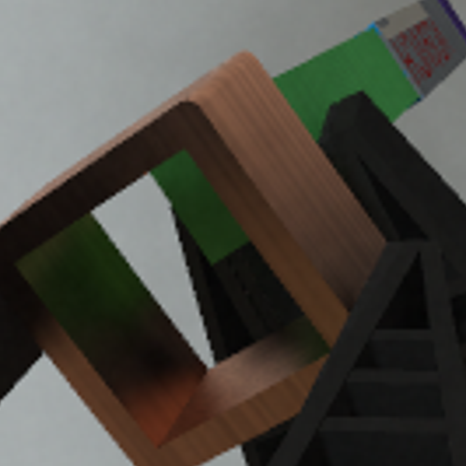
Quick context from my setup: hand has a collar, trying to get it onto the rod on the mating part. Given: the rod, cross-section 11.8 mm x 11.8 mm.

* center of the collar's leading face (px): [223, 237]
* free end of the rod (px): [224, 181]
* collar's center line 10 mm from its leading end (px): [187, 283]
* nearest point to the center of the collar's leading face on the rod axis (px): [214, 188]
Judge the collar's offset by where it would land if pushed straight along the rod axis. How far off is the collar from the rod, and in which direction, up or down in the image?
5 mm down
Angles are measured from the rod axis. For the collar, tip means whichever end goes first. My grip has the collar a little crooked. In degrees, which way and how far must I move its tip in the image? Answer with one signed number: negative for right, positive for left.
2.2°
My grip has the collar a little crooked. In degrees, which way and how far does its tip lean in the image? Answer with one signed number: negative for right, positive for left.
-2.2°
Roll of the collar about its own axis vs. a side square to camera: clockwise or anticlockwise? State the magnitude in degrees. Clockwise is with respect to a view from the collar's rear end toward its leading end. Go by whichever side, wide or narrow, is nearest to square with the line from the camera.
16.8° clockwise
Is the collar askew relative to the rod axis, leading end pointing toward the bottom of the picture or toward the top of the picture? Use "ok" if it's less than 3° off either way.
up
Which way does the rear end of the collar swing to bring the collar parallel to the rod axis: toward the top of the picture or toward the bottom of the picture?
up
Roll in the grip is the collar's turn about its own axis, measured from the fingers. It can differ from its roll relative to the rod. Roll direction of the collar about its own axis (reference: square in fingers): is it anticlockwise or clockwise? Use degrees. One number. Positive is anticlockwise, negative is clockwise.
+29.8
